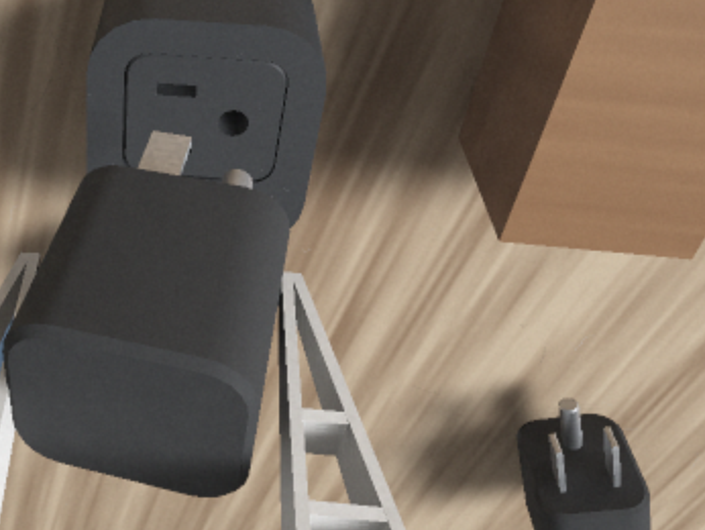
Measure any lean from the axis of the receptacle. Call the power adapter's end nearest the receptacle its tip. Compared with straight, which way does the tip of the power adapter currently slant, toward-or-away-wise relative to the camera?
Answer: Toward the camera
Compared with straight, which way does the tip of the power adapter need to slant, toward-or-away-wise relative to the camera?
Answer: Away from the camera
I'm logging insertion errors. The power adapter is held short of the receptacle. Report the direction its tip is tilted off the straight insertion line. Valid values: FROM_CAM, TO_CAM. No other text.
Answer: TO_CAM
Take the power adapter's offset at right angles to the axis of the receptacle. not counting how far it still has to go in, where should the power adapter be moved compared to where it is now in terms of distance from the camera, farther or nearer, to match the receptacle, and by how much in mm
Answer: farther, 5 mm
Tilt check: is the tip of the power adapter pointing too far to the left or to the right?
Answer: right
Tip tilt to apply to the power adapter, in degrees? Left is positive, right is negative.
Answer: +10°
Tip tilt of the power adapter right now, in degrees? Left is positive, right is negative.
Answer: -10°
